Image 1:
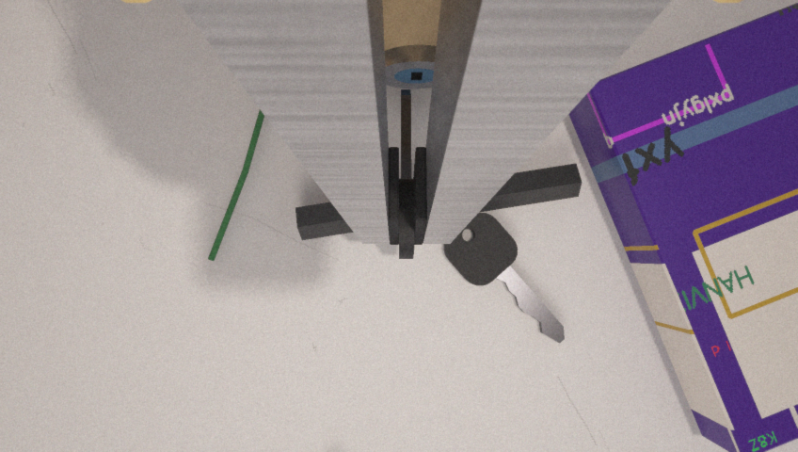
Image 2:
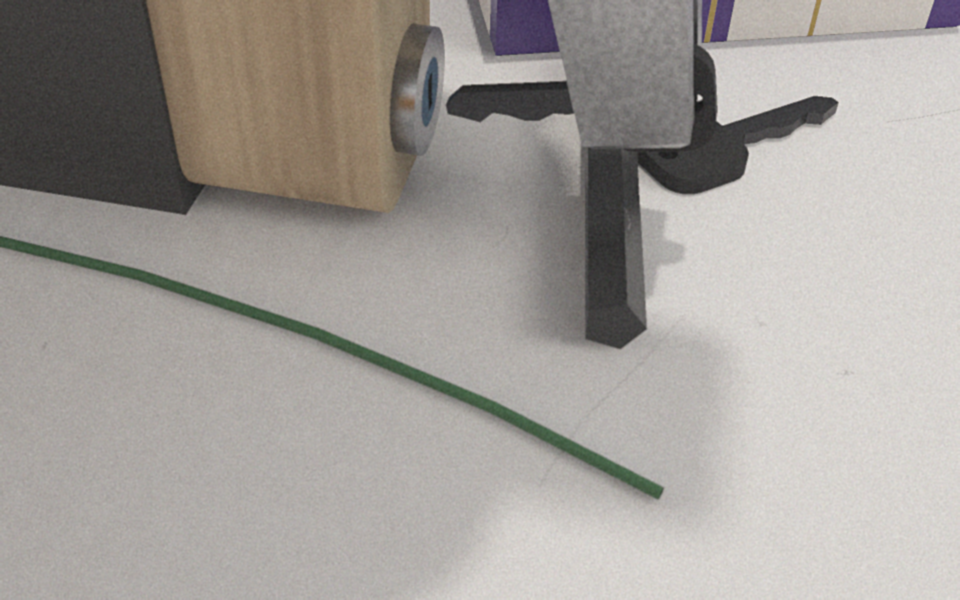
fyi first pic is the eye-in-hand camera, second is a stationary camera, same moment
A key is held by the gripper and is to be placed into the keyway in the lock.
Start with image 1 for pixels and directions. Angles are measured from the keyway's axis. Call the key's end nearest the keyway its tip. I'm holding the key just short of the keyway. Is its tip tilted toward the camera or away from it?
Away from the camera.

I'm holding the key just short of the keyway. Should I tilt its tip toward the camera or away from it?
Toward the camera.

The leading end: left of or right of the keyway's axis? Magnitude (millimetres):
Left, 3.1 mm

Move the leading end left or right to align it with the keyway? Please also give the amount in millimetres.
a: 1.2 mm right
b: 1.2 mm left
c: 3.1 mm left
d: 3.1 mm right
d

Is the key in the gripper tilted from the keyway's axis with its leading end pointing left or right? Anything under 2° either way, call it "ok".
ok
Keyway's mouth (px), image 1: [416, 76]
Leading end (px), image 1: [405, 91]
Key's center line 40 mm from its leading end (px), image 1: [406, 229]
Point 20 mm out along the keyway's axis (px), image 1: [417, 146]
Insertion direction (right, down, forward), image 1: [-0.01, -1.00, 0.05]
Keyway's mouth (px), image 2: [430, 91]
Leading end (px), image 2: [448, 105]
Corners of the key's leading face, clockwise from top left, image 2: [449, 96], [451, 105], [447, 114], [445, 104]
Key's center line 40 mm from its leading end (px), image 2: [673, 97]
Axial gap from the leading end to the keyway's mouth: 4.1 mm
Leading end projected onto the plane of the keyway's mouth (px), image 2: [425, 102]
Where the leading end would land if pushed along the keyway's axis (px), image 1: [405, 76]

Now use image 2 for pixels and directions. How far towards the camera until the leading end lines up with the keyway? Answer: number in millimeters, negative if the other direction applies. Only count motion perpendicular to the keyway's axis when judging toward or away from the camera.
-2.4

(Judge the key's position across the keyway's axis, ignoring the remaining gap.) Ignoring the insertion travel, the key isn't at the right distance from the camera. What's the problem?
It's too close to the camera.
